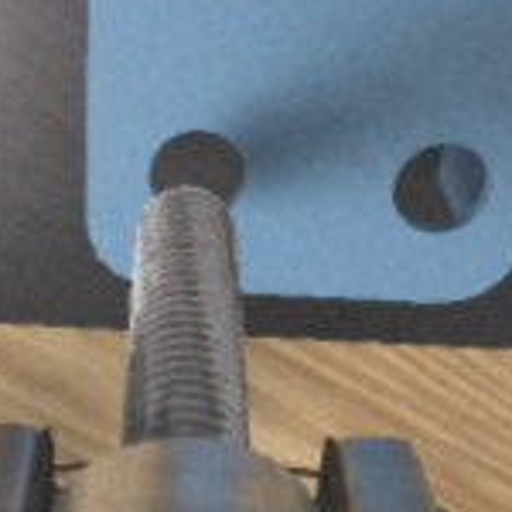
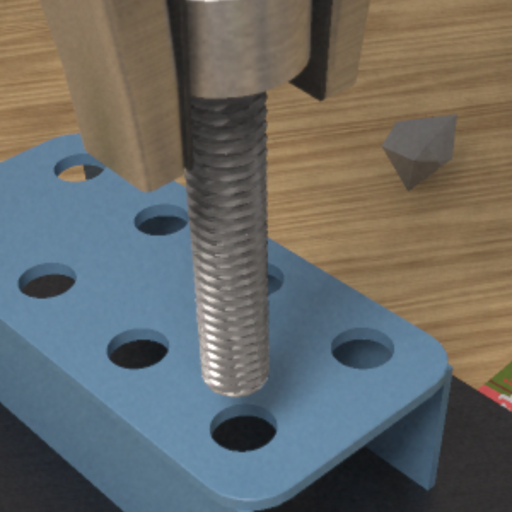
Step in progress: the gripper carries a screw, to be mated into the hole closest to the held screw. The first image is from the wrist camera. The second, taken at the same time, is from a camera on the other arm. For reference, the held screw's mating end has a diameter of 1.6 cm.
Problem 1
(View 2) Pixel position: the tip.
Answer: (235, 374)
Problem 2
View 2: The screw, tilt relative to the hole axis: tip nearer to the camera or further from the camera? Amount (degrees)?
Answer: Further, 1.5°
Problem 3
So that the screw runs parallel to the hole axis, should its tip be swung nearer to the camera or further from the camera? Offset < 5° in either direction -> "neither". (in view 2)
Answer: neither
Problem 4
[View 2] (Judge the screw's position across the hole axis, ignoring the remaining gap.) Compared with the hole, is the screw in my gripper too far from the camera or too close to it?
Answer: It's too close to the camera.
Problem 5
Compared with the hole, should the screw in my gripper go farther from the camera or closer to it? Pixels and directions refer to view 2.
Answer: It should go farther from the camera.
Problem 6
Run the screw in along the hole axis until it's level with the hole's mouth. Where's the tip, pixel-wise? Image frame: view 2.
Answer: (240, 433)
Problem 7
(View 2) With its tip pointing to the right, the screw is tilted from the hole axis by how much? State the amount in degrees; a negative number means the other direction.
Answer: -1.4
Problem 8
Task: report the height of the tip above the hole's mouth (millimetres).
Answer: 19 mm
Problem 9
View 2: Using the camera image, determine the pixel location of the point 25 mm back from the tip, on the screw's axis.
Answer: (231, 283)
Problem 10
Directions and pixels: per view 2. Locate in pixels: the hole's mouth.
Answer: (243, 427)
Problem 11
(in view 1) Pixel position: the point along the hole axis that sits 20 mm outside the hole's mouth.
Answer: (198, 228)
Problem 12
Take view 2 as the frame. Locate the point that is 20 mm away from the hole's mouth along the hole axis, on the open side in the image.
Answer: (238, 364)
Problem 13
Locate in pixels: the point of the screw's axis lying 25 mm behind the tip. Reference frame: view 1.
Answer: (186, 313)
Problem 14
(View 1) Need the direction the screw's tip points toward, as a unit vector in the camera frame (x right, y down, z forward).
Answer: [0.01, -0.59, 0.81]
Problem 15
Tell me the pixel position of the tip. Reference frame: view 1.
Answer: (186, 228)
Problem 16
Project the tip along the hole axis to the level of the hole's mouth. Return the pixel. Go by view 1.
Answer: (186, 180)
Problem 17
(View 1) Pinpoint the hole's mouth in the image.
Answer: (197, 176)
